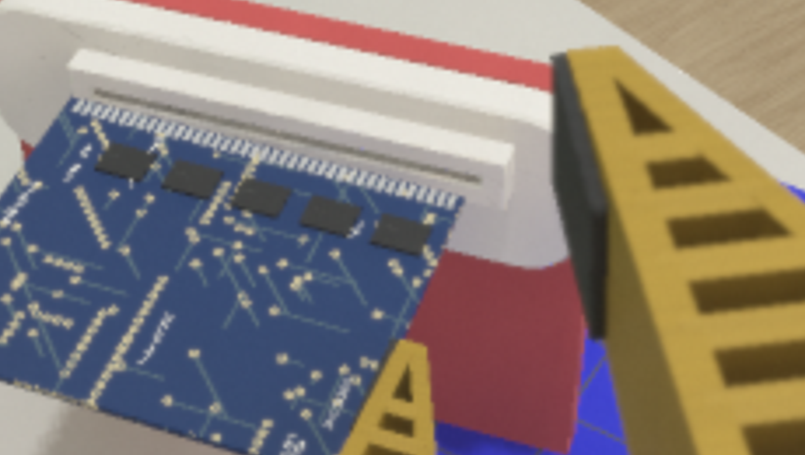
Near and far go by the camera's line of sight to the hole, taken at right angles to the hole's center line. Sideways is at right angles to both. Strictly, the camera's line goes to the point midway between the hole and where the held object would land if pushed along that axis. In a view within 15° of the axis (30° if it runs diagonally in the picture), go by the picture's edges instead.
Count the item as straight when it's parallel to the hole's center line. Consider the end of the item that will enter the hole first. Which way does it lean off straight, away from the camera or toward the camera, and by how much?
Toward the camera, 2°
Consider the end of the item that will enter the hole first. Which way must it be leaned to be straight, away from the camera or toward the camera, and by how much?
Away from the camera, 2°
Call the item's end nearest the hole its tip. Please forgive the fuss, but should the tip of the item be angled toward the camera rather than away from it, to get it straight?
No
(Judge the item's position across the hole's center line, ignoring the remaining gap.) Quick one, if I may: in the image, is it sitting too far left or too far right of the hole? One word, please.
left
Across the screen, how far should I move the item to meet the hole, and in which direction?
2.0 mm to the right
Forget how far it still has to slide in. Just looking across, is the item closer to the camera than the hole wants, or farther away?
closer
